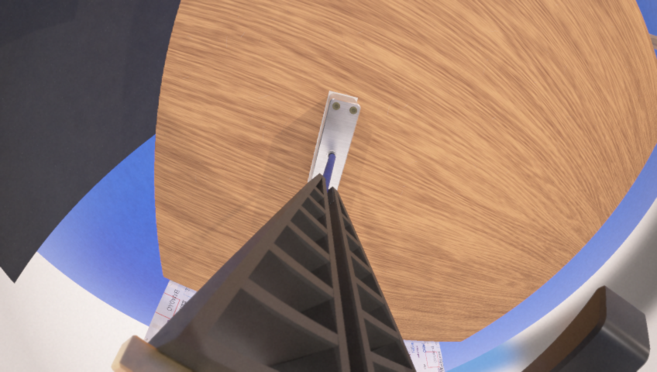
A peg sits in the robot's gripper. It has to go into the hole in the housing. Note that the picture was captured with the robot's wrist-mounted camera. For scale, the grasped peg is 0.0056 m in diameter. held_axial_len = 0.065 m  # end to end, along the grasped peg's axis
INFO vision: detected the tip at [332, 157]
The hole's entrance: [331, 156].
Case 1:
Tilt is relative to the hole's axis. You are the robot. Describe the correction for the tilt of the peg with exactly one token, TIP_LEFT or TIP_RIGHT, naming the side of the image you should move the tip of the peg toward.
TIP_LEFT
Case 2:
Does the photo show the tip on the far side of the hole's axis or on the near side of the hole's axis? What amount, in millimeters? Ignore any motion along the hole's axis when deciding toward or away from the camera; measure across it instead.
near side, 0.7 mm
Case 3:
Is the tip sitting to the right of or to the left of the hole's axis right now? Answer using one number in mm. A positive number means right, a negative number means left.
0.5
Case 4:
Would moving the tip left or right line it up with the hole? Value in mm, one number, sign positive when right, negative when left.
-0.5
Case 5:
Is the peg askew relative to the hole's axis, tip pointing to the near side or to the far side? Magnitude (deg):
far side, 2°
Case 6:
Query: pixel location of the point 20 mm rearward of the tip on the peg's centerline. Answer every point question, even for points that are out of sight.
[329, 166]
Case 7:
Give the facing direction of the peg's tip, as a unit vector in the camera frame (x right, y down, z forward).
[0.10, -0.42, 0.90]
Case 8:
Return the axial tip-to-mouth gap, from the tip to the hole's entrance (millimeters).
5.0 mm
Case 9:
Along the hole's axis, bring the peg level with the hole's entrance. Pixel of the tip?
[332, 155]
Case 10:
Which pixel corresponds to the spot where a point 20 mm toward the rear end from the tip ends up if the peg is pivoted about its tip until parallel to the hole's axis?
[332, 167]
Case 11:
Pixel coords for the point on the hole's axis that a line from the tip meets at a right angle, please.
[331, 158]
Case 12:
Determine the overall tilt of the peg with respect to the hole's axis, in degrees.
6°
